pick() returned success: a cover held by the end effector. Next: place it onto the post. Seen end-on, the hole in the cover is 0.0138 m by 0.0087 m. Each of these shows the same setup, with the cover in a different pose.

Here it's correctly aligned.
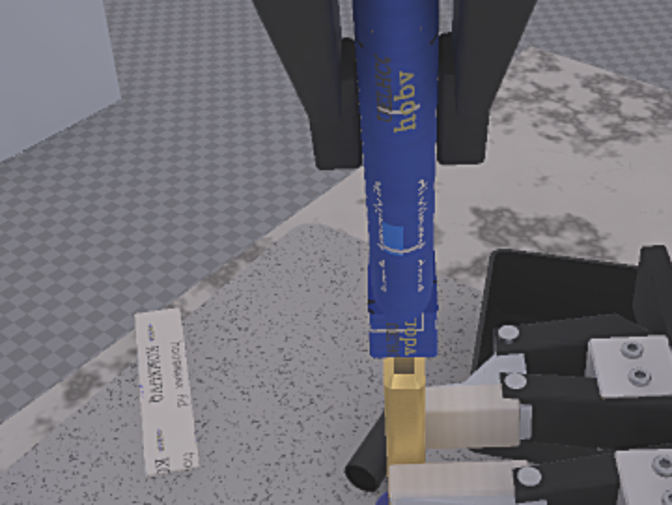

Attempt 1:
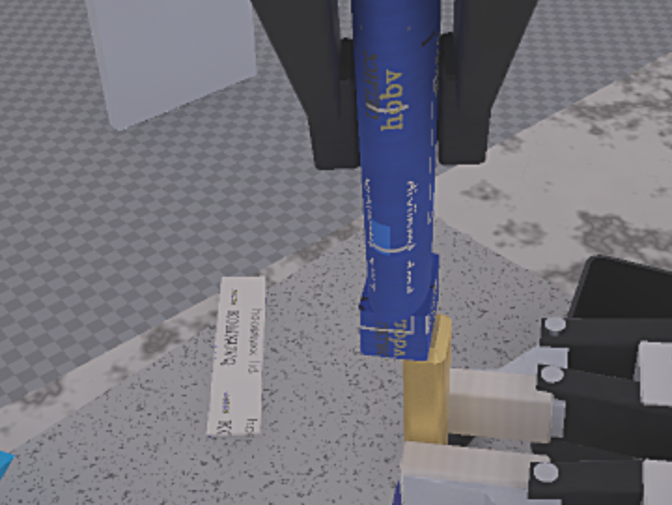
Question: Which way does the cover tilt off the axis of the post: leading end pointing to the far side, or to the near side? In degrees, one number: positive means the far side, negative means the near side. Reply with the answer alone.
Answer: 0
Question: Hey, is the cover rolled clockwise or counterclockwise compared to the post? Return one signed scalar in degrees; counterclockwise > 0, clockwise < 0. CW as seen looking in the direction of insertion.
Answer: 1
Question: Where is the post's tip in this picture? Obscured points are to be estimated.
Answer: [427, 329]
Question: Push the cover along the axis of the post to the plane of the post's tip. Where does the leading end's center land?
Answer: [400, 327]

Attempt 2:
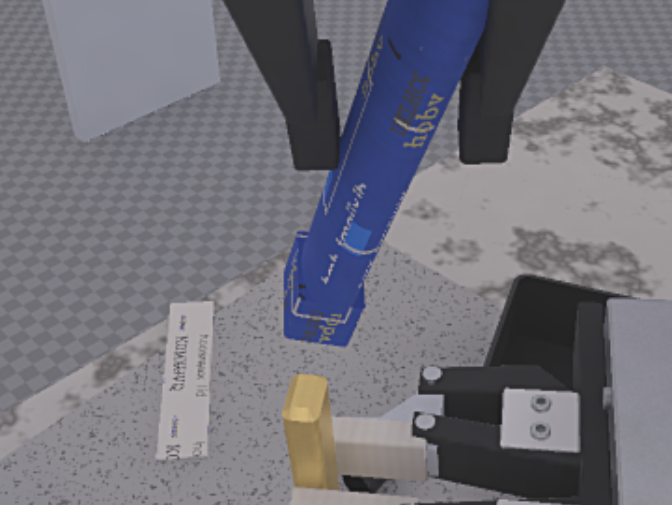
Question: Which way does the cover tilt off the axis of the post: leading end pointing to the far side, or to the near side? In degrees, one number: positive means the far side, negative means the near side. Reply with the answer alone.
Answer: 7
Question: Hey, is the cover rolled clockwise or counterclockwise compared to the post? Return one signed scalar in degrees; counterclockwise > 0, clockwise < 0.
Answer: 13
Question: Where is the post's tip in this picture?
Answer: [304, 390]
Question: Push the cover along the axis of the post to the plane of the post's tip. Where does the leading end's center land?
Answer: [324, 394]

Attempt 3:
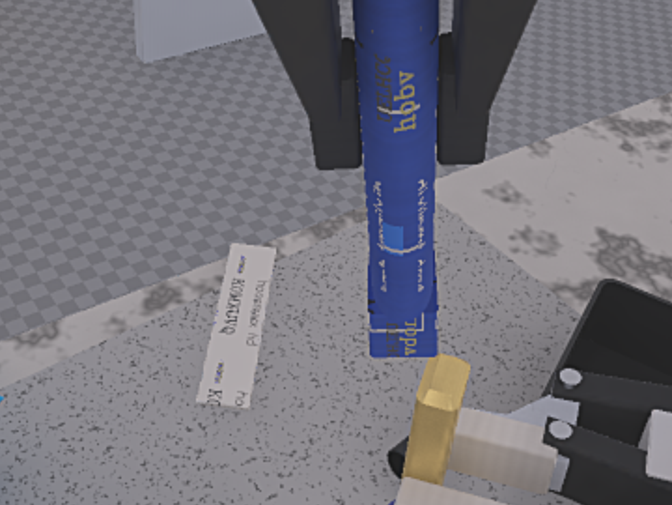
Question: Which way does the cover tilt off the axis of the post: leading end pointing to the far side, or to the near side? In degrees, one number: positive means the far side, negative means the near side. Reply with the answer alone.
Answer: -1
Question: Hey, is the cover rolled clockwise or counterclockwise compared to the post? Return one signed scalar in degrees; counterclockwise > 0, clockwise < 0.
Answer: 16
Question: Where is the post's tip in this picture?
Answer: [445, 374]
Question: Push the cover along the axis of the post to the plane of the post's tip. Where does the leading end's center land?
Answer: [401, 337]

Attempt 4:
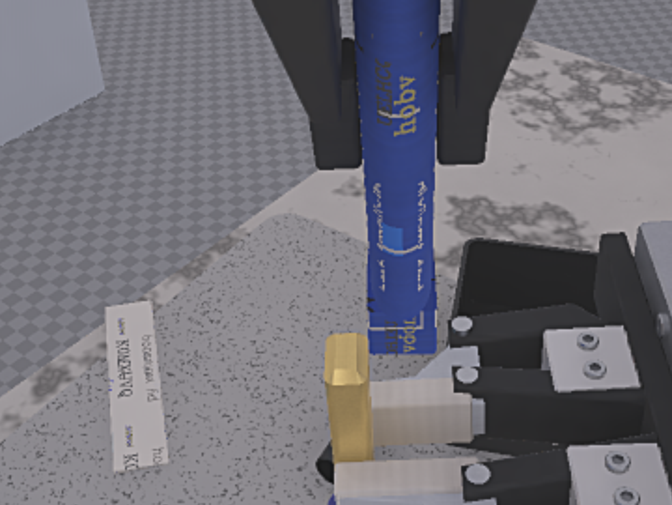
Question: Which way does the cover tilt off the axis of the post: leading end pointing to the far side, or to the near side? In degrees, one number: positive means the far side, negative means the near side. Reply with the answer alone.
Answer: 1
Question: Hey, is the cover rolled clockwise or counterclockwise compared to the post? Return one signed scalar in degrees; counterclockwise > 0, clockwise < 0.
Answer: -1
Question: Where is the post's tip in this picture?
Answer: [345, 350]
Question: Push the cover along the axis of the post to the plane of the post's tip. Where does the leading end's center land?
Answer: [401, 326]

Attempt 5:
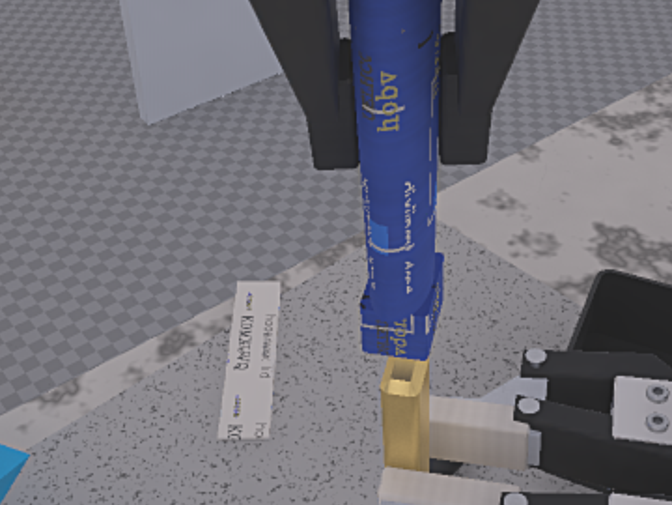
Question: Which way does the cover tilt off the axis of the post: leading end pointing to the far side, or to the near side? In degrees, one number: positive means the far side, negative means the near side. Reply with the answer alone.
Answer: 0
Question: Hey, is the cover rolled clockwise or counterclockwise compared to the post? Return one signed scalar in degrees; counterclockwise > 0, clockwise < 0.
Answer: 0
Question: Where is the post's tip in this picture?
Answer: [405, 363]
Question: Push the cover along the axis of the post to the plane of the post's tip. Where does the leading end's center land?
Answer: [404, 363]

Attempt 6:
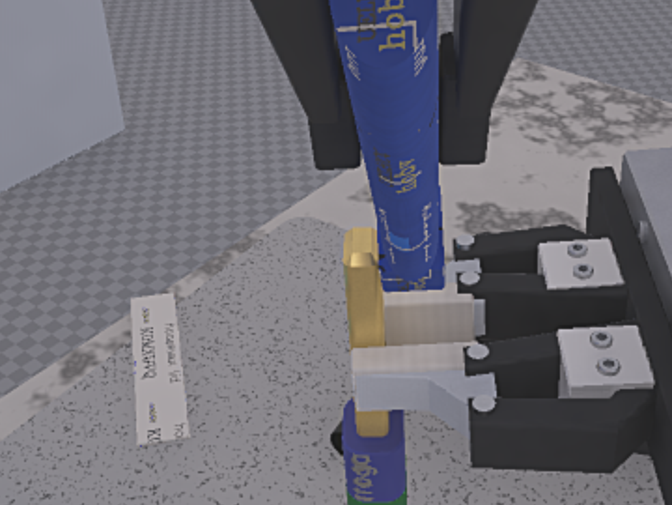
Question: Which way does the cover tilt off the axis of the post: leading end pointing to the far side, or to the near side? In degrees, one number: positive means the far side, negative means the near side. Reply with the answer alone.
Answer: 30
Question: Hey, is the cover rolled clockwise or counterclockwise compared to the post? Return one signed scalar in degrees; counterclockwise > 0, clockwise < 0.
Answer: 0
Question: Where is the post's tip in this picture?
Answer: [361, 239]
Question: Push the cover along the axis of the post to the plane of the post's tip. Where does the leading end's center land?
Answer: [412, 268]

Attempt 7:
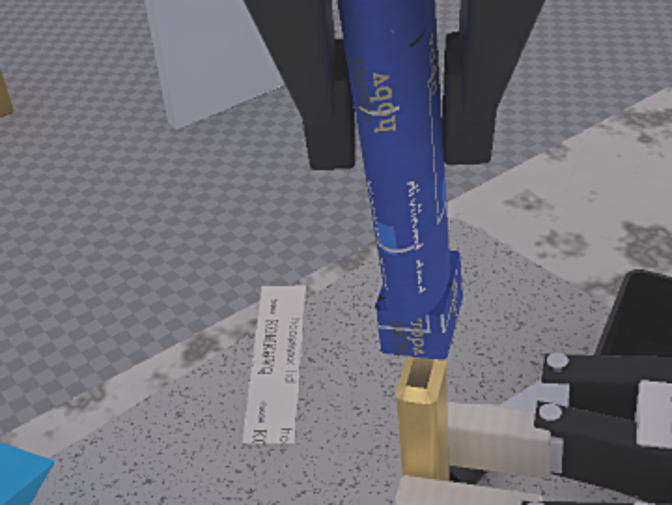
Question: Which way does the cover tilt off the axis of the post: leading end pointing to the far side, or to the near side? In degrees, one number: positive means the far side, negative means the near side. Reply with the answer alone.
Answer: 0
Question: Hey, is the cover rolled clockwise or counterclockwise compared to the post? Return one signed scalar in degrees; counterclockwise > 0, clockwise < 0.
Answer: 0
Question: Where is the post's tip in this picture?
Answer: [421, 370]
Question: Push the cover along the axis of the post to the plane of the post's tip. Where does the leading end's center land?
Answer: [424, 359]
